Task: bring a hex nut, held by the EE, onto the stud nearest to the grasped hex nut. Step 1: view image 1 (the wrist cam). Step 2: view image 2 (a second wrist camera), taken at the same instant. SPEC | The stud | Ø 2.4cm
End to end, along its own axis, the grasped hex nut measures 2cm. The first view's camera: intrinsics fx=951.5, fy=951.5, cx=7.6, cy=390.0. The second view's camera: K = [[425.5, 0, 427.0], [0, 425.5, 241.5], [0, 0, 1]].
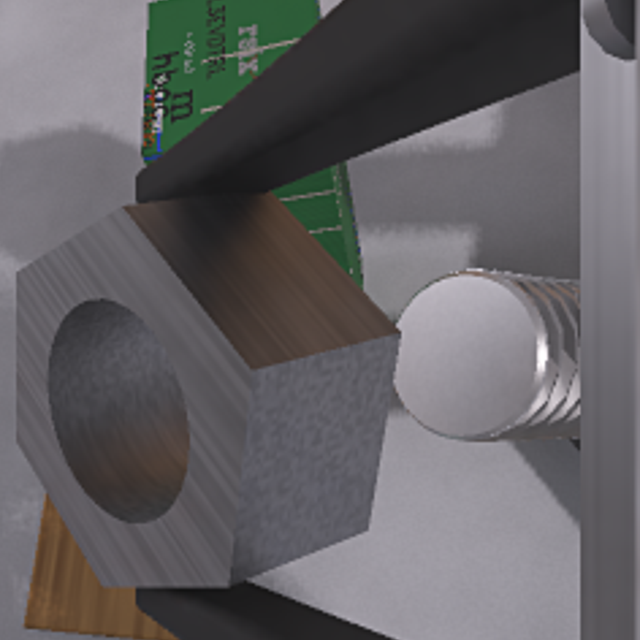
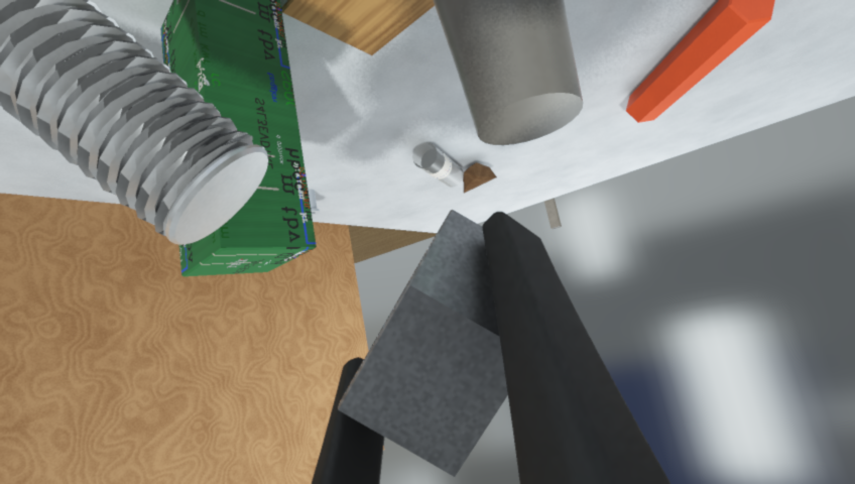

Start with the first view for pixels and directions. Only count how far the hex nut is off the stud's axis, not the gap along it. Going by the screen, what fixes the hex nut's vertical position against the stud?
Bring it higher
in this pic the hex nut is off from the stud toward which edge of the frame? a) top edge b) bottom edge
b
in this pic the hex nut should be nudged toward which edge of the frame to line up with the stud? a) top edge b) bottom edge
a
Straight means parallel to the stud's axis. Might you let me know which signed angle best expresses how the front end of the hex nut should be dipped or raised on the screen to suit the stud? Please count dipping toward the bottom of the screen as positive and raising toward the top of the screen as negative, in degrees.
+11°
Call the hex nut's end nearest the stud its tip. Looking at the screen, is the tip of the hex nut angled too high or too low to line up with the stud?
Too high
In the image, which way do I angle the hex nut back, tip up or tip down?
Tip down
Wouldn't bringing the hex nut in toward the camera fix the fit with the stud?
Yes
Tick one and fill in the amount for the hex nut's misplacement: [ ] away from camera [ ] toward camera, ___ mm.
Away from camera, 2.1 mm
